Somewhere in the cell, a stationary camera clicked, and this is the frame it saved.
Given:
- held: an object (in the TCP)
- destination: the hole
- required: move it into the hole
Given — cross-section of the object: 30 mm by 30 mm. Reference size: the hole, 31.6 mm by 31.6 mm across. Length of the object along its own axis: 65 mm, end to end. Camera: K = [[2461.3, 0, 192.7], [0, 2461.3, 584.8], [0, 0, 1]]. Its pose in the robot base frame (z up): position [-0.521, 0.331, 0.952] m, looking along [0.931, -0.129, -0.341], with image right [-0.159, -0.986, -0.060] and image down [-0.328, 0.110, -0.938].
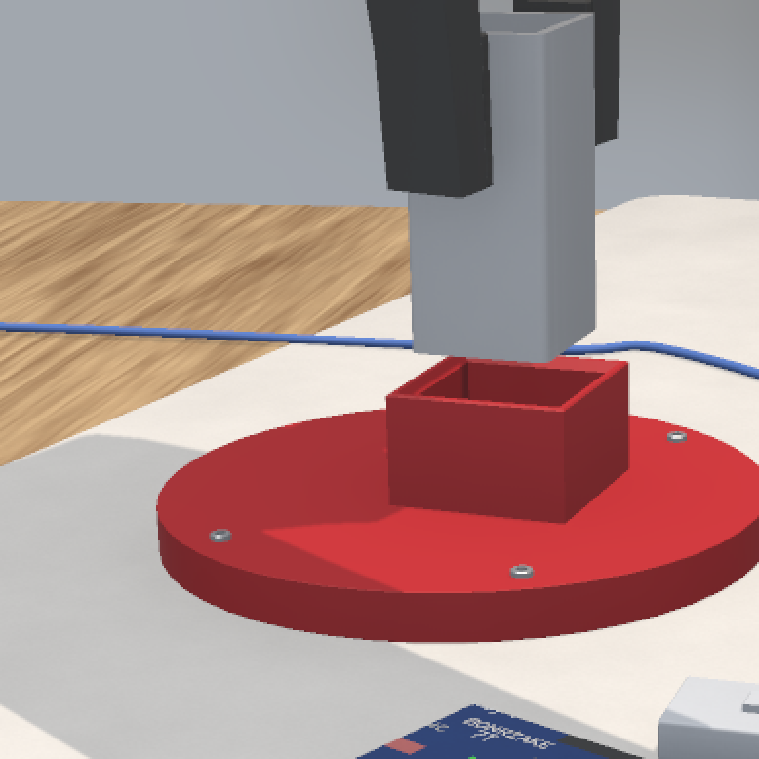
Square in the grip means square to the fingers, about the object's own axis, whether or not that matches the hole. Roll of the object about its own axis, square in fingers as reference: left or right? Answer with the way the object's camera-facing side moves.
right

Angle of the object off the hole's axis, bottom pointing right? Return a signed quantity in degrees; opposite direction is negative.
+0.1

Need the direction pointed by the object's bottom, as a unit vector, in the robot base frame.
[0.00, 0.00, -1.00]

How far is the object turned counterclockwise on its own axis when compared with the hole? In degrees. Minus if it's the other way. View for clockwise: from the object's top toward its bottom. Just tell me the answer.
0.0

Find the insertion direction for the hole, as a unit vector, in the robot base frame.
[0.00, 0.00, -1.00]

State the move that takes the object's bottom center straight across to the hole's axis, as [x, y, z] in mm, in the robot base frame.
[-0.9, -0.4, 0.0]

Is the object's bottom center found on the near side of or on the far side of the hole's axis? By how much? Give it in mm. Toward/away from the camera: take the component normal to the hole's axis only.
0.8 mm to the far side

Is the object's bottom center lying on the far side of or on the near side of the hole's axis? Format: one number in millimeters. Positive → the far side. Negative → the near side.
+0.8

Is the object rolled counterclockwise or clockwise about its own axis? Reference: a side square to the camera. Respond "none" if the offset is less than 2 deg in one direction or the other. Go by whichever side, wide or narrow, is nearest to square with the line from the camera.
clockwise

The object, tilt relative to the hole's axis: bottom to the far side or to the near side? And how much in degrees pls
0.3 deg to the far side

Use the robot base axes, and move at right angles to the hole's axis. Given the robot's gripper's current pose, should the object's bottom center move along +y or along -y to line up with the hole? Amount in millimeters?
0.4 mm -y

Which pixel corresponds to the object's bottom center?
[505, 339]

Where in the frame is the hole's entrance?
[508, 377]

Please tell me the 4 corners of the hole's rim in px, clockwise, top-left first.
[408, 391], [467, 353], [607, 363], [553, 403]

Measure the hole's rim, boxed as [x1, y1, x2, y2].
[408, 353, 607, 403]

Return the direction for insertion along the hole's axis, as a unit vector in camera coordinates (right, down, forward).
[0.06, 0.94, 0.34]

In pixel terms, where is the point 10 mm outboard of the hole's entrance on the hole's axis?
[508, 330]

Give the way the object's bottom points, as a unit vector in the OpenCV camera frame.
[0.06, 0.94, 0.35]

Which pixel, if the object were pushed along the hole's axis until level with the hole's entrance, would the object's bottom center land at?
[505, 376]

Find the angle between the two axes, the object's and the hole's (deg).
0.3
